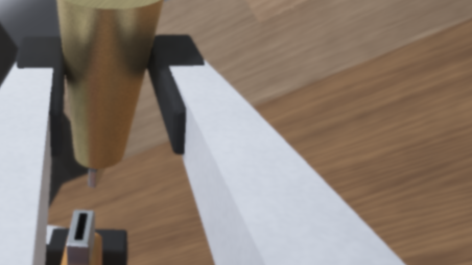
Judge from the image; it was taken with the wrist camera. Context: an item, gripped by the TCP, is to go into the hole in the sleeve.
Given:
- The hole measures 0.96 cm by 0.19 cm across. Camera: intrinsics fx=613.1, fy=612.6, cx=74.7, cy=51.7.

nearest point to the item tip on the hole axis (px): (80, 177)
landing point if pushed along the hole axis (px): (98, 224)

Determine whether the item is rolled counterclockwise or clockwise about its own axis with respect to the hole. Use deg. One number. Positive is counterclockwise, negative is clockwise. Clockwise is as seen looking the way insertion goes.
-10.6

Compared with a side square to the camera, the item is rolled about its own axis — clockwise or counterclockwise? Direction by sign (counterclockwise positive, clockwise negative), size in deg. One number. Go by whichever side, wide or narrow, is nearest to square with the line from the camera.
-13.8
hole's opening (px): (81, 226)
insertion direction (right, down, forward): [0.02, 0.94, 0.33]
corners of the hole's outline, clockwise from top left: (79, 212), (88, 213), (82, 240), (73, 240)
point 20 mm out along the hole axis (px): (79, 140)
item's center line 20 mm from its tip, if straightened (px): (97, 84)
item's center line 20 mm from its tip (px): (104, 85)

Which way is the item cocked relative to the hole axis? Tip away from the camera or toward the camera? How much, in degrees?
1.0° away
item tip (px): (97, 175)

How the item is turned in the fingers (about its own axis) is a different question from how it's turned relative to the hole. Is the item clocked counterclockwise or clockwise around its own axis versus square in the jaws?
clockwise
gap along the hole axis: 12 mm

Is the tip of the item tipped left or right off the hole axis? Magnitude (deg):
3.8° left

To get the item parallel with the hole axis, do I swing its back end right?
no
